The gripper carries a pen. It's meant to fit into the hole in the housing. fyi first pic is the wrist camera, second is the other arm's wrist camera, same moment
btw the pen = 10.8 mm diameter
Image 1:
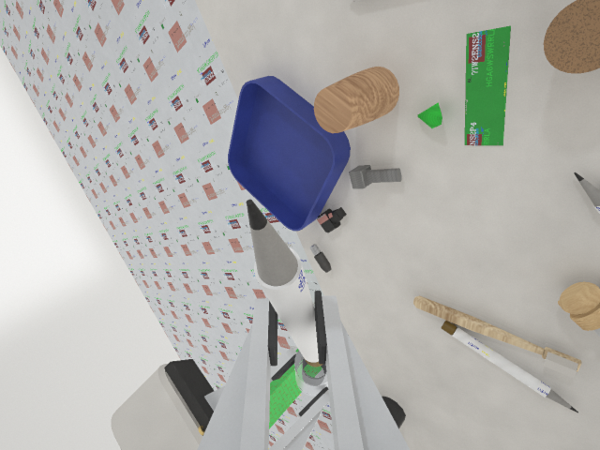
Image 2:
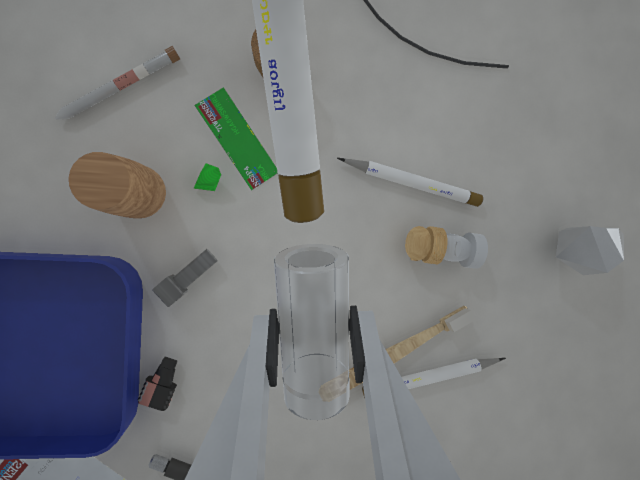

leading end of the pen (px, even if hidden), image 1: (315, 355)
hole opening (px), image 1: (315, 363)
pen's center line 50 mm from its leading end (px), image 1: (303, 327)
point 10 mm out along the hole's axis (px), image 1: (316, 359)
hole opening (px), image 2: (311, 256)
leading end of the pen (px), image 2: (304, 216)
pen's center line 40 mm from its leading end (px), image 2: (283, 49)
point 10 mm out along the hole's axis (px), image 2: (310, 221)
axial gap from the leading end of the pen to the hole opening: 11.3 mm
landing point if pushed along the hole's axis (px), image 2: (306, 255)
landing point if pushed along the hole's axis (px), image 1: (315, 359)
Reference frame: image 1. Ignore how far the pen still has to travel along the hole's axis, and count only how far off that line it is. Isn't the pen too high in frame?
Yes
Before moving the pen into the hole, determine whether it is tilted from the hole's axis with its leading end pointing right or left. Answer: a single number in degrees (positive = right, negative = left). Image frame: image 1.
+6.9
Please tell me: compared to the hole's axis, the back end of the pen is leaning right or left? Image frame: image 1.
left
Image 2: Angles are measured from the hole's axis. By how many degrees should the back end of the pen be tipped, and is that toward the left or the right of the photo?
4.3°, toward the right.
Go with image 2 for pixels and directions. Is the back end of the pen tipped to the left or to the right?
left
